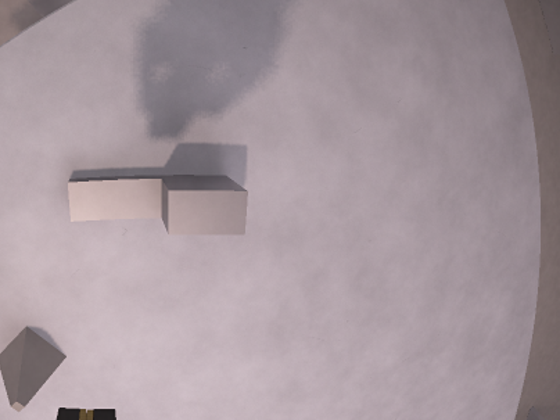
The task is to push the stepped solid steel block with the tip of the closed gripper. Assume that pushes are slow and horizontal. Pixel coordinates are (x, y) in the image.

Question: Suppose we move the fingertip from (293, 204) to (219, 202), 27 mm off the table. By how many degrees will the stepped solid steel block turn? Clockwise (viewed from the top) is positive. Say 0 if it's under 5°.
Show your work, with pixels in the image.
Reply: In the image, it goes mostly left.
The center of mass is at (177, 200).
The push's line passes through the center of mass.
Pushing left, through the center of mass, slides it with almost no turn.
Answer: 0
